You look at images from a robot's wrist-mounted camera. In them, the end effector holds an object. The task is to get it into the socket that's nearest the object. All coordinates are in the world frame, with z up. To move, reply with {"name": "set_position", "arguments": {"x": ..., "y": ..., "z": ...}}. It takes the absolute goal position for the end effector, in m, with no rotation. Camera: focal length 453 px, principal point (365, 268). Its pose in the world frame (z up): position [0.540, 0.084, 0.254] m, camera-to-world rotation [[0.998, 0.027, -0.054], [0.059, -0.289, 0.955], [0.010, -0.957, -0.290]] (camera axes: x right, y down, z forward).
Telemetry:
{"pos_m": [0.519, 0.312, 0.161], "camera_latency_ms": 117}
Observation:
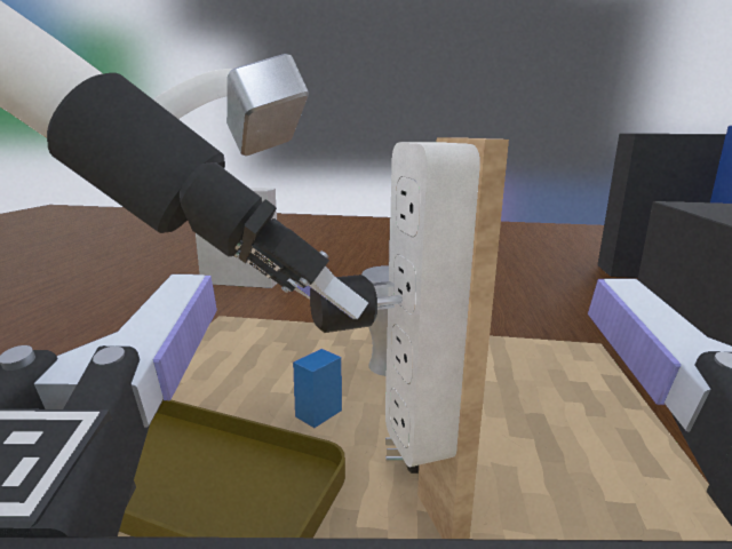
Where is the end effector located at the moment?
[0.519, 0.312, 0.161]
